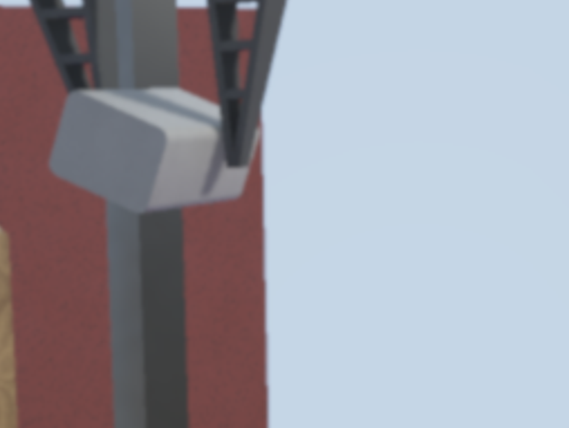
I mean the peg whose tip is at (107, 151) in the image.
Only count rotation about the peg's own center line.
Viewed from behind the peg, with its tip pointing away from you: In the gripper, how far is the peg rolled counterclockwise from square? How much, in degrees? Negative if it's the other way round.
24
